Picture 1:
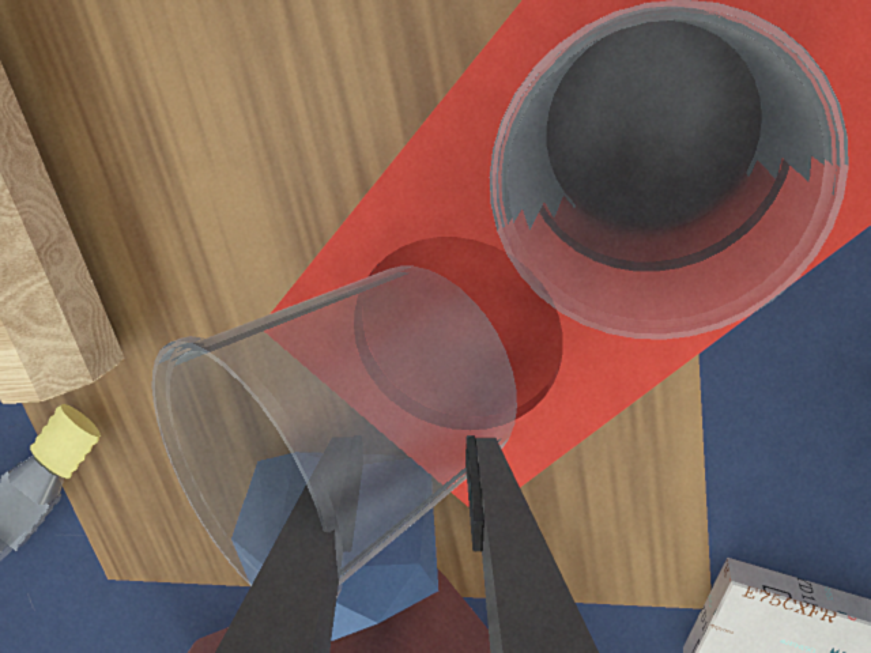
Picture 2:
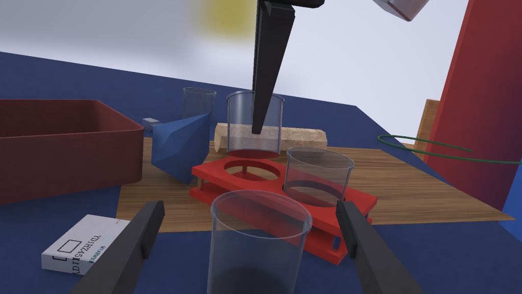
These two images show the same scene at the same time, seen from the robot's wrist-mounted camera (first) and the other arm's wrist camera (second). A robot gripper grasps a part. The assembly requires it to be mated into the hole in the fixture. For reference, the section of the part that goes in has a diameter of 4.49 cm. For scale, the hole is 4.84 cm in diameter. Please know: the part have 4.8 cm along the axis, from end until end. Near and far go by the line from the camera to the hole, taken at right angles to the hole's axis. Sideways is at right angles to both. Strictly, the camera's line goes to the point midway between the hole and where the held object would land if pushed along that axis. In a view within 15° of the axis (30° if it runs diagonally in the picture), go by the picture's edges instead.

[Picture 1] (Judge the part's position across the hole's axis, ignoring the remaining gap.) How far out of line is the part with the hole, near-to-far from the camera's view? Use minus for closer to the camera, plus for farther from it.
+1.6 mm

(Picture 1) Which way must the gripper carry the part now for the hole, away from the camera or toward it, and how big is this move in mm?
Toward the camera, 1.6 mm.

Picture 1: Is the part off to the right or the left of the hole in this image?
The left

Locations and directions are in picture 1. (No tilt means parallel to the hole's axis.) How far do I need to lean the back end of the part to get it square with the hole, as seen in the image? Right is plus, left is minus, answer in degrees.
24°

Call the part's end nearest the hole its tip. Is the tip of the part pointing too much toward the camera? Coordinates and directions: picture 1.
Yes

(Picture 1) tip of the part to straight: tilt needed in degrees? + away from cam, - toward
+14°
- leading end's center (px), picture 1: (430, 367)
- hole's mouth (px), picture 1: (454, 339)
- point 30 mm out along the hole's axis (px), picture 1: (418, 409)
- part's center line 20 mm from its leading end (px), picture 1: (359, 409)
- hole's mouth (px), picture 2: (252, 169)
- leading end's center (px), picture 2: (253, 154)
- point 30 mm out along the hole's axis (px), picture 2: (257, 135)
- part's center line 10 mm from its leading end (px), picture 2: (253, 142)
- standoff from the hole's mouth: 12.9 mm
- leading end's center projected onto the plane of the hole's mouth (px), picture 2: (251, 168)
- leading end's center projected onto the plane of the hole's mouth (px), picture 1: (444, 341)
